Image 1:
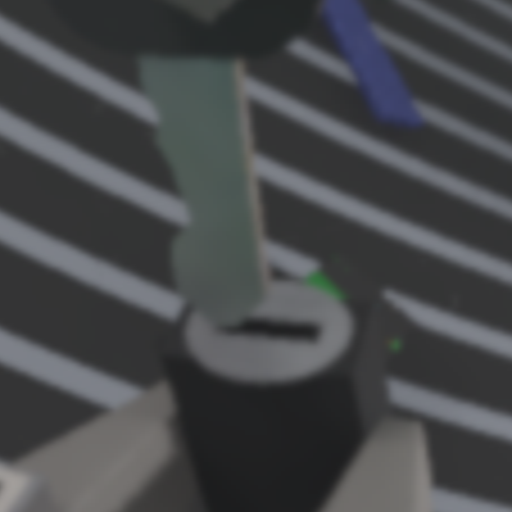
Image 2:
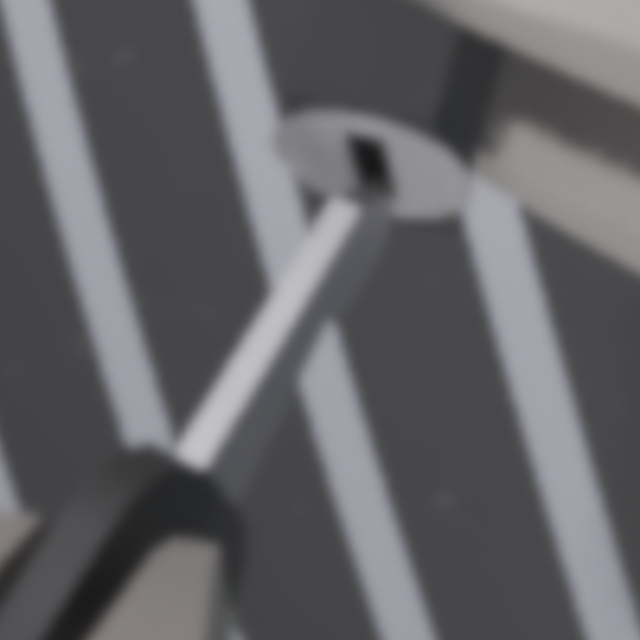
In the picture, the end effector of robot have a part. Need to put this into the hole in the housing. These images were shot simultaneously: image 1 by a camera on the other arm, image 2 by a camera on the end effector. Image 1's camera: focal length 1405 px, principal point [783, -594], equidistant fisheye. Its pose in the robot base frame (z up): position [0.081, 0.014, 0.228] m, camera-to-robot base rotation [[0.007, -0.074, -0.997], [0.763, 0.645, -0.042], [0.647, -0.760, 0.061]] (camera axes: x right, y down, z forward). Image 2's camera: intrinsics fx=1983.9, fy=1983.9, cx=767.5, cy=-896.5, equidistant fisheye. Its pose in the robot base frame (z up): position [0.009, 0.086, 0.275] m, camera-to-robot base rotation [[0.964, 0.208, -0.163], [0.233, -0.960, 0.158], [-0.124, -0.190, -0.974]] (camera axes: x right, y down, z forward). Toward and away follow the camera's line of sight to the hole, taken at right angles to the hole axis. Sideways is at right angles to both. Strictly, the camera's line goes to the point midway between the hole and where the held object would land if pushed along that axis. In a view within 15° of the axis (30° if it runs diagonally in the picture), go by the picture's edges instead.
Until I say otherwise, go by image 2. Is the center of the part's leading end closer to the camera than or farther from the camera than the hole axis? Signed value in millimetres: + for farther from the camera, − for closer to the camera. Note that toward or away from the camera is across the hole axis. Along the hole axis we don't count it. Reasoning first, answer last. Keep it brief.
Image 2: tip at [377, 196], hole at [372, 166]
Image 1: tip at [226, 320], hole at [268, 328]
Let g be the gap along the axis, d the offset away from image 2's camera, and s the offset to the right in image 2
s ≈ 0.9 mm
In image 2 it looks 2.1 mm out along the axis: 0.89 g + 0.45 d = 2.1
In image 1 it looks -3.6 mm across the axis (right is positive): -0.82 d - 0.57 s = -3.6
Solving: g = 0.5 mm, d = 3.8 mm
Answer: 3.8
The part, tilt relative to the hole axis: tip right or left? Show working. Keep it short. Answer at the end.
Tip at [377, 196]
20 mm back along its center line: [242, 421]
If it were straight, that would be at [306, 439]
The difference has a component of 66.5 px left
At about 15.17 px/mm, that's 66.5 / 15.17 = 4.4 mm
Its rear end leans asin(4.4 / 20) = 13° that way, so its tip points right
Answer: right
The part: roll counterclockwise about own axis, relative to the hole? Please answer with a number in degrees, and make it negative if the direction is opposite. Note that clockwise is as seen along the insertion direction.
2
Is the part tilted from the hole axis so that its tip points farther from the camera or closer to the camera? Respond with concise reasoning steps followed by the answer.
If it were straight, the part would be seen about 64° from end-on
It's seen about 71° from end-on
Its rear end leans 71 - 64 = 7° farther from the camera, so its tip points closer to the camera
Answer: closer
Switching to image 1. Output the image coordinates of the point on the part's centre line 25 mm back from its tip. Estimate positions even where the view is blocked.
[189, 58]
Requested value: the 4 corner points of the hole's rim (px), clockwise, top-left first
[221, 313], [324, 324], [317, 344], [213, 332]
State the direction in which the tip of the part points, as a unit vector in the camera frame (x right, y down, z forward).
[0.06, 0.98, -0.18]
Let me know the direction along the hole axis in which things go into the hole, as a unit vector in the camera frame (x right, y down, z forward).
[0.00, 1.00, 0.05]
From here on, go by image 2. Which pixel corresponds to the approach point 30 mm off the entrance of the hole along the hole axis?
[259, 546]
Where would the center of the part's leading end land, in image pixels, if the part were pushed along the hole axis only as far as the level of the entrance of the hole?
[378, 191]
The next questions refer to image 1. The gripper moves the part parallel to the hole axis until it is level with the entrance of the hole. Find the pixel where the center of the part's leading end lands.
[227, 324]
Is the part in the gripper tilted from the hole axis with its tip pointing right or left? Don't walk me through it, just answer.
left
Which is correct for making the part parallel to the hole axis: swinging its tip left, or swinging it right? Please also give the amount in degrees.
right, 3°
